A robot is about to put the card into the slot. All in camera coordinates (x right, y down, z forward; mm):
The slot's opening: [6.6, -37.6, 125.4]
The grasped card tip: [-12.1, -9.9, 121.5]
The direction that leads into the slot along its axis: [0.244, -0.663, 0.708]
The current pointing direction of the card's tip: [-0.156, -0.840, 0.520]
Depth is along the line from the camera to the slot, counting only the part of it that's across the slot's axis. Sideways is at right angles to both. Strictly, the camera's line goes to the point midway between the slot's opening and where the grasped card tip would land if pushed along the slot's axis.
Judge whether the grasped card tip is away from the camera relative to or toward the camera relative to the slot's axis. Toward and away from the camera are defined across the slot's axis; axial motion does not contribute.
away

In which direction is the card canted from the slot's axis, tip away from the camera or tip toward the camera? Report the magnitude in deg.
toward, 6 degrees

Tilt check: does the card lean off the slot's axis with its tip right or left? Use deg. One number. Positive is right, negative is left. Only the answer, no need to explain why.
-27

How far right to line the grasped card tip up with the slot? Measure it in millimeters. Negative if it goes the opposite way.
+4.9
